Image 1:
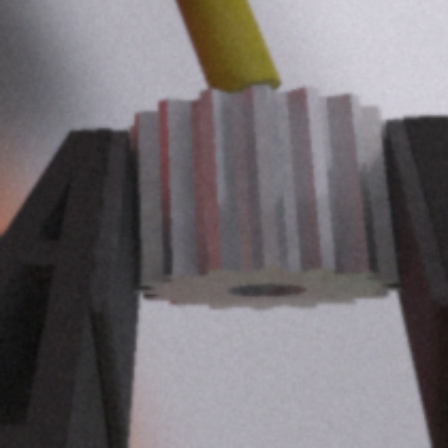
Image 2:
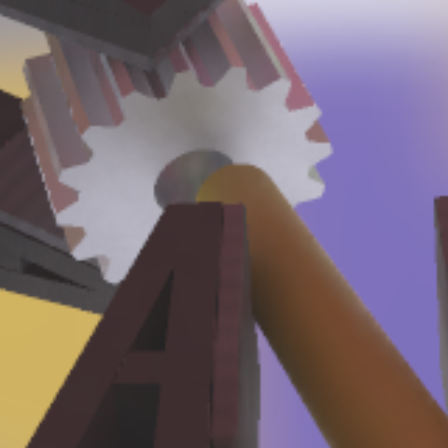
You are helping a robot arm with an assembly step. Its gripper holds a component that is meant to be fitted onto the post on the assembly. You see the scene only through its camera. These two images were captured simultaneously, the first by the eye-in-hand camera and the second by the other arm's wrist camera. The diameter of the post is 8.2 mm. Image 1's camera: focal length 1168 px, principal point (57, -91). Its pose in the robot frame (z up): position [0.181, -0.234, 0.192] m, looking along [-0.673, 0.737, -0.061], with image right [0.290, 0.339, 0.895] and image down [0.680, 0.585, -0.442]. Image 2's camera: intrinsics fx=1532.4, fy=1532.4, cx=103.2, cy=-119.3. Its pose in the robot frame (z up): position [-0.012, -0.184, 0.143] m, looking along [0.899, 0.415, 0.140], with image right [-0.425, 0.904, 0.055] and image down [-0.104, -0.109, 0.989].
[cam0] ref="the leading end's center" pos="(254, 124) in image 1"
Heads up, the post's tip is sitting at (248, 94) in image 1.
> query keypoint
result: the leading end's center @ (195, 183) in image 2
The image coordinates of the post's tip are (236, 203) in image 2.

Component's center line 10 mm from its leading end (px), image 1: (261, 214)
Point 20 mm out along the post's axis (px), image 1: (315, 263)
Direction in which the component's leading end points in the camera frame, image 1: [0.01, -0.89, 0.45]
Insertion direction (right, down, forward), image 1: [-0.28, -0.84, 0.46]
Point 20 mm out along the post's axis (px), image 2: (185, 126)
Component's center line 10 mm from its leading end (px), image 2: (168, 120)
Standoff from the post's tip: 4.3 mm
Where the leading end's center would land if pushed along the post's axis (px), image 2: (207, 202)
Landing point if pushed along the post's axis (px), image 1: (241, 89)

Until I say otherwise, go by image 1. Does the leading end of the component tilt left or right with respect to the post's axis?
Right

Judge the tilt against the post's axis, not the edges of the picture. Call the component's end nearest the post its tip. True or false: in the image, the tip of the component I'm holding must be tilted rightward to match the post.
False

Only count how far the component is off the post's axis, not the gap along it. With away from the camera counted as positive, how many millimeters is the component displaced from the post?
-2.9 mm

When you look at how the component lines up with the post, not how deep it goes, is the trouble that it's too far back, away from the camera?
No

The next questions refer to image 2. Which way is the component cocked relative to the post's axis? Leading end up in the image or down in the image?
Down

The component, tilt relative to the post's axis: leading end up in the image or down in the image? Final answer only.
Down
